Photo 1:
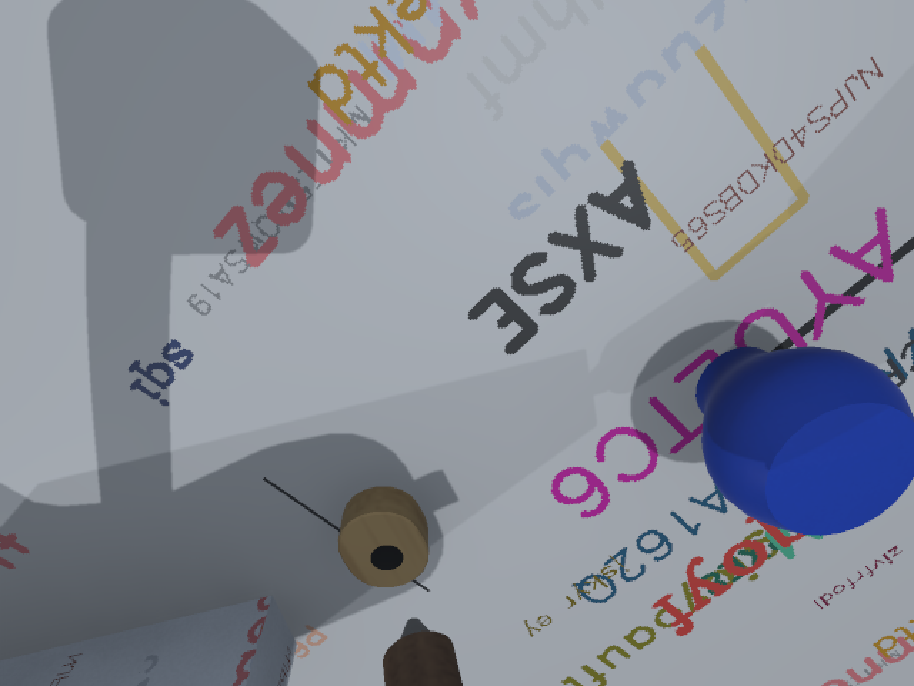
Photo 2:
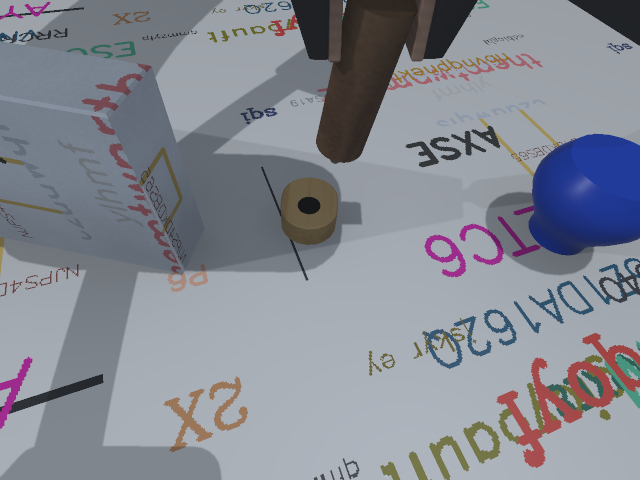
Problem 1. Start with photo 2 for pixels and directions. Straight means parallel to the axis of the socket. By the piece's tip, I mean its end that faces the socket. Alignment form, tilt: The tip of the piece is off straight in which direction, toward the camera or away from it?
The tip is off straight by 6° away from the camera.

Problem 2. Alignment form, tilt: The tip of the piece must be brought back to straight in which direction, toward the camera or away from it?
The tip must be brought back 6° toward the camera.

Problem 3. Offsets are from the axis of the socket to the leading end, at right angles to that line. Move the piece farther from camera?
No

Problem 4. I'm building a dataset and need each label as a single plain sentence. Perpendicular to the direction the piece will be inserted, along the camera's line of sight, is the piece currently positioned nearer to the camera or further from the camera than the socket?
It is positioned further from the camera.

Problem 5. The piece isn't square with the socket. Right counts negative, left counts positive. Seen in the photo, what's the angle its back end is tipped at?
-7°

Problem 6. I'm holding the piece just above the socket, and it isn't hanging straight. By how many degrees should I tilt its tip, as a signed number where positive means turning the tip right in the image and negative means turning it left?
7°

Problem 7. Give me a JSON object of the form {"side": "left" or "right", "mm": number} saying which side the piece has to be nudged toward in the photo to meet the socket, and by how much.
{"side": "left", "mm": 6.8}

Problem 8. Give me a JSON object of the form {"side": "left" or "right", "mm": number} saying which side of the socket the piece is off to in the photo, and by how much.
{"side": "right", "mm": 6.8}
